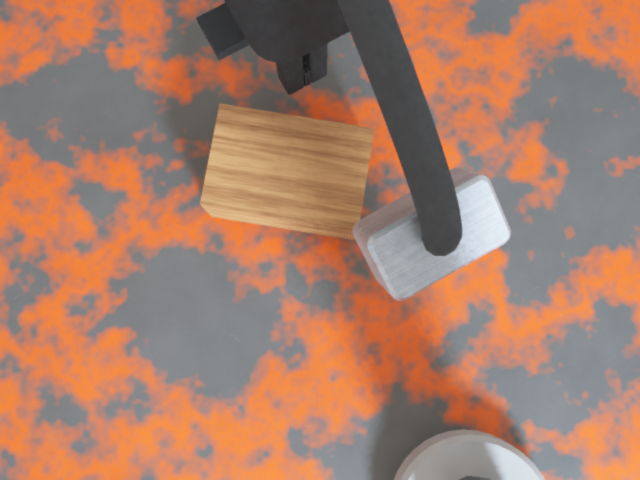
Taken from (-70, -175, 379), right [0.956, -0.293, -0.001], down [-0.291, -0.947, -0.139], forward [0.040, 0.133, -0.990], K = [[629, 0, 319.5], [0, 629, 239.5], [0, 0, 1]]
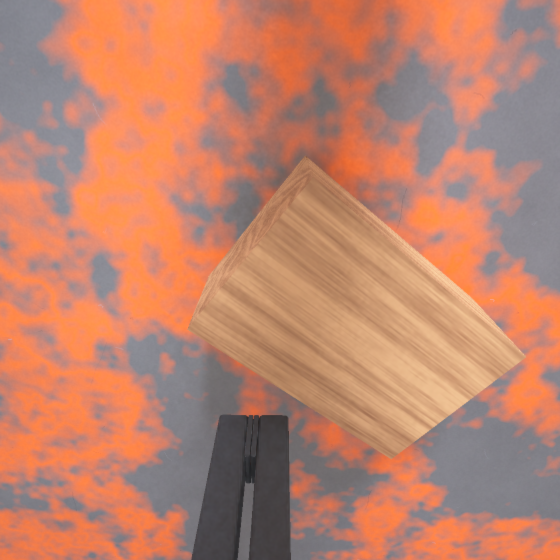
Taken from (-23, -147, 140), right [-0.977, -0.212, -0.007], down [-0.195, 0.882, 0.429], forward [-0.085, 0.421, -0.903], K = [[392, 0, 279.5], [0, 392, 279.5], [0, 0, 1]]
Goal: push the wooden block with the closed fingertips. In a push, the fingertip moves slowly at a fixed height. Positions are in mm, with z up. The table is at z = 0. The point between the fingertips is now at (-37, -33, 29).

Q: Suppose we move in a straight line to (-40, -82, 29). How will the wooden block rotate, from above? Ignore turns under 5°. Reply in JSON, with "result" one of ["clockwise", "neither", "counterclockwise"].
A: {"result": "clockwise"}
